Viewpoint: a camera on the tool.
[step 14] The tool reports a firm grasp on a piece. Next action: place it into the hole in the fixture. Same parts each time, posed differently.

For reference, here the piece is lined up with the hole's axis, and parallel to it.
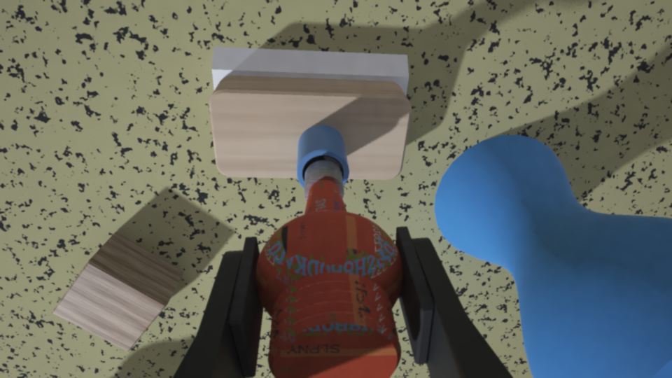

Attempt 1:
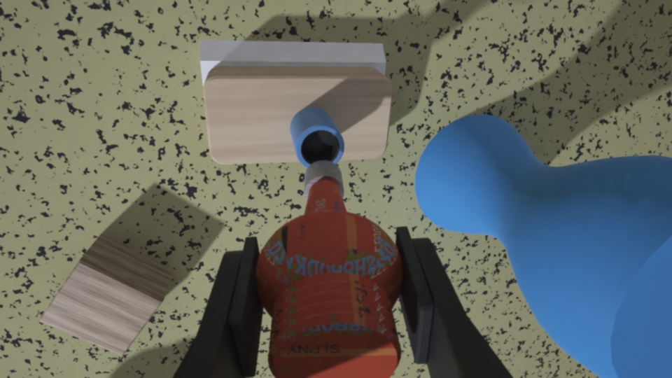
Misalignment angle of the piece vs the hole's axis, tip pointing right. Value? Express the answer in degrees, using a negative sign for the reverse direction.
8

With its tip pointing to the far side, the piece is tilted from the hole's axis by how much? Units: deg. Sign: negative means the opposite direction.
-1
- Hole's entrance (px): [320, 148]

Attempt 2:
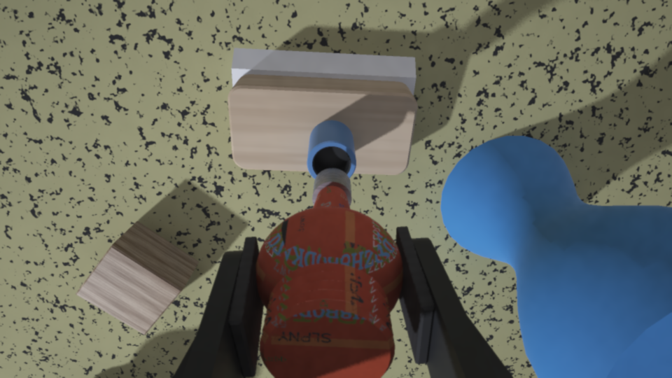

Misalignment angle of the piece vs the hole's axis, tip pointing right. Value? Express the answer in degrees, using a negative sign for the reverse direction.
1

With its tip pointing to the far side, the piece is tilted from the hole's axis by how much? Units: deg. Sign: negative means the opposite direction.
2
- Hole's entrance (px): [331, 164]

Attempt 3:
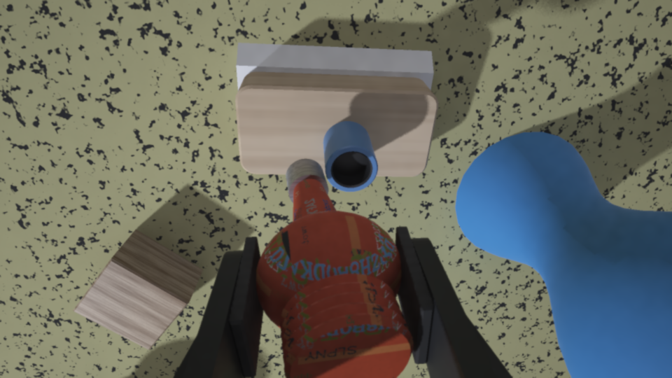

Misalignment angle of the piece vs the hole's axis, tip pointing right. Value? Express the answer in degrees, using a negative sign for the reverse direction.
-7

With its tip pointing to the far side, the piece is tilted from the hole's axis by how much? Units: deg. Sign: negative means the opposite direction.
-2
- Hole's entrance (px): [351, 170]
